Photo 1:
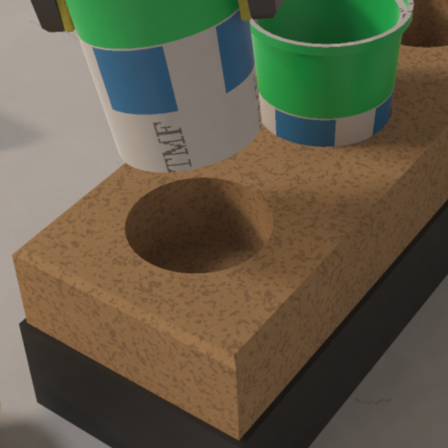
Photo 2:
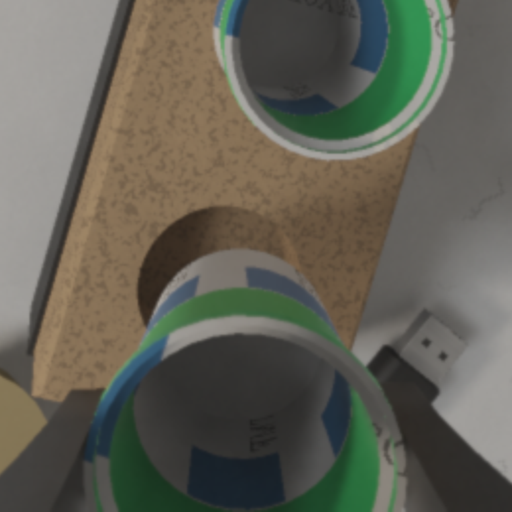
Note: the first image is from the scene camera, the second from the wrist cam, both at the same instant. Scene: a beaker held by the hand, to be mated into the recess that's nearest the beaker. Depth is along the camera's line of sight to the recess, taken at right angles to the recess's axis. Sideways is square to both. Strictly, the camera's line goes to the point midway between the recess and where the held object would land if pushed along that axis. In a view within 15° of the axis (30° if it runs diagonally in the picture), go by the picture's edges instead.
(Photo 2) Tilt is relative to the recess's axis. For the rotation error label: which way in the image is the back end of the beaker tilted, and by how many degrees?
Left, 7.9°
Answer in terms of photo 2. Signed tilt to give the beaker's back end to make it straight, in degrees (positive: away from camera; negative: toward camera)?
+7.3°
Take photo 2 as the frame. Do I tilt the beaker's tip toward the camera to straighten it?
Yes.
